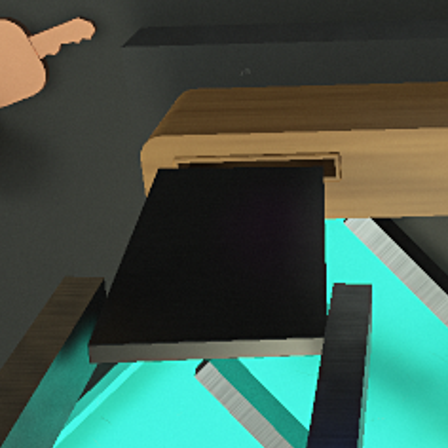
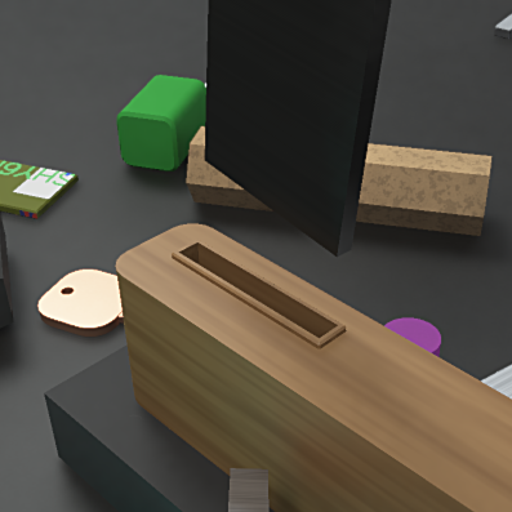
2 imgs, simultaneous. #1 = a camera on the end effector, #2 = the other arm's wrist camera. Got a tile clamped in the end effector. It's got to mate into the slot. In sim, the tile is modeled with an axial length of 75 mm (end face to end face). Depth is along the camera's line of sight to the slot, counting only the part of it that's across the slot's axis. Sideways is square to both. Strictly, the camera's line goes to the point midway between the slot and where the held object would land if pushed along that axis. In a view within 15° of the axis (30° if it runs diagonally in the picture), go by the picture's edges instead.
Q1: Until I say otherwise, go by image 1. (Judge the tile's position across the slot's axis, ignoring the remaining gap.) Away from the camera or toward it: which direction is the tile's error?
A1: Toward the camera.

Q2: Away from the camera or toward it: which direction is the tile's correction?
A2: Away from the camera.

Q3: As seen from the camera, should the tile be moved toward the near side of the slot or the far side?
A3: far

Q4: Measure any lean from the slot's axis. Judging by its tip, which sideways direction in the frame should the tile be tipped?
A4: Right

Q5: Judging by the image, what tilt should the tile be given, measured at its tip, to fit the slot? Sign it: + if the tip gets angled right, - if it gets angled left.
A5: 5°

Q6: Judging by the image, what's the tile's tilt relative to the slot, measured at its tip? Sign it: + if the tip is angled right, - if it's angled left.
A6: -5°

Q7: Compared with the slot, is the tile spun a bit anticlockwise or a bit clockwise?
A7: clockwise

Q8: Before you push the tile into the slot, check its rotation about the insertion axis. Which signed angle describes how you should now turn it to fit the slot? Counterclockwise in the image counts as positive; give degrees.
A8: +4°

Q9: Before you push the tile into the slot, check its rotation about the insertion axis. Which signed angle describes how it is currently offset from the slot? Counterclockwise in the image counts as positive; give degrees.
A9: -4°

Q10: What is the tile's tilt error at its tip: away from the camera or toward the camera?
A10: The tip is off by 3° away from the camera.

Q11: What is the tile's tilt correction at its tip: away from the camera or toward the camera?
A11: The tip needs 3° toward the camera.

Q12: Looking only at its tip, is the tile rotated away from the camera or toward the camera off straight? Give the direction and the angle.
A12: Away from the camera, 3°

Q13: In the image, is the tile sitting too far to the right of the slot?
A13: No

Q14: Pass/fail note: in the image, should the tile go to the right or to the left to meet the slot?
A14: To the right

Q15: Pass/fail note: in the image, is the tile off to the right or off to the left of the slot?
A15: Off to the left
